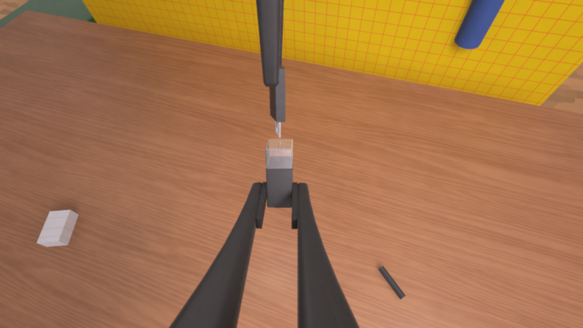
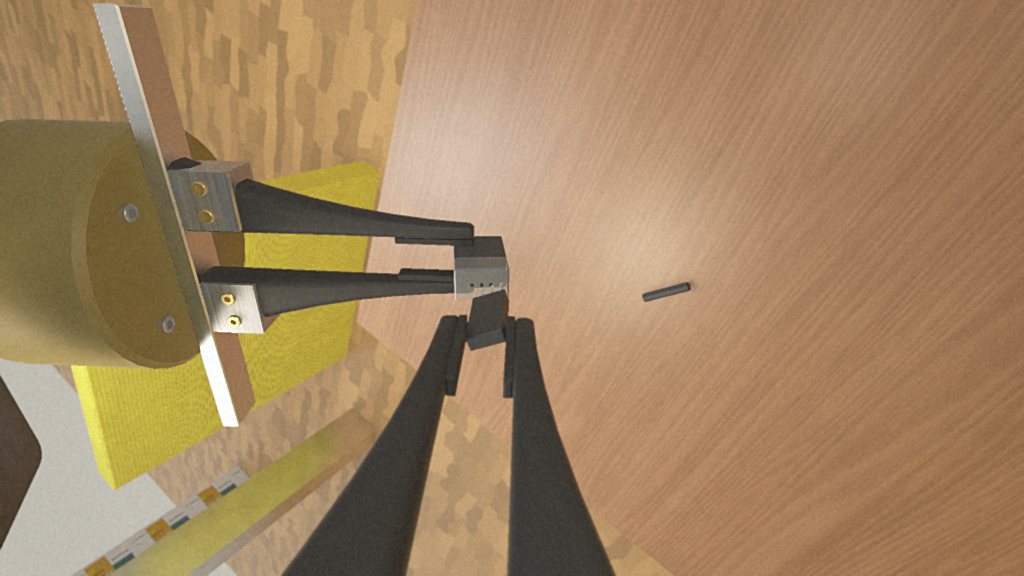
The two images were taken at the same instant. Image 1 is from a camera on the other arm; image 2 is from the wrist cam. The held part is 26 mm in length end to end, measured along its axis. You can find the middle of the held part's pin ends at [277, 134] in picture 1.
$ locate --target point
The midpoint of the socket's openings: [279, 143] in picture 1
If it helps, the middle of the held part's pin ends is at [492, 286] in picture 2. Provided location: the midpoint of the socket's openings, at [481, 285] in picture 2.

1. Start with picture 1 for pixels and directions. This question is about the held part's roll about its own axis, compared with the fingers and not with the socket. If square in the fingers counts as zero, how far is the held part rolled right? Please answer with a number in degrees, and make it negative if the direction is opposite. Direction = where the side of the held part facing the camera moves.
20

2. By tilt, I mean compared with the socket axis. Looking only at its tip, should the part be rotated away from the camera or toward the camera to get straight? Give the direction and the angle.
Toward the camera, 7°

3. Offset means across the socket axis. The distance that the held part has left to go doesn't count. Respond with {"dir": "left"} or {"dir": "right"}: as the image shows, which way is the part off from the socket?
{"dir": "left"}

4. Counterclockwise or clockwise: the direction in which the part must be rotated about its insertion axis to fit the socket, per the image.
clockwise

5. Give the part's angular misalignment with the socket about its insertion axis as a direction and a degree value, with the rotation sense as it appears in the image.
anticlockwise 20 deg

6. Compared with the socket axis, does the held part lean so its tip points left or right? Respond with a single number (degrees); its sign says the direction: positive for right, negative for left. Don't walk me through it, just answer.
0

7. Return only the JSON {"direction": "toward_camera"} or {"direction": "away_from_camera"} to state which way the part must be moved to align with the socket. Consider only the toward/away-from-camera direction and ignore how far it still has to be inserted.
{"direction": "toward_camera"}
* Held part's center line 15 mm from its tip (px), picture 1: [277, 96]
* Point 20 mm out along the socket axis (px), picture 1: [279, 90]
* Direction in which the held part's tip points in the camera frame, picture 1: [0.00, 0.89, 0.45]
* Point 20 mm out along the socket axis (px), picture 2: [486, 323]
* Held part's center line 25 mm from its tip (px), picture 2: [486, 339]
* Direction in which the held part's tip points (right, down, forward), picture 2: [0.03, -0.46, 0.89]
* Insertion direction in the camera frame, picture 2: [-0.10, -0.46, 0.88]
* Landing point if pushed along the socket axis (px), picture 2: [491, 282]
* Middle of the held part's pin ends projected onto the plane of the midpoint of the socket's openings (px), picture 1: [278, 141]

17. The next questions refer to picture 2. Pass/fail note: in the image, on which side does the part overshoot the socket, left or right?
Right

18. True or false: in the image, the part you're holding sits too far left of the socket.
False
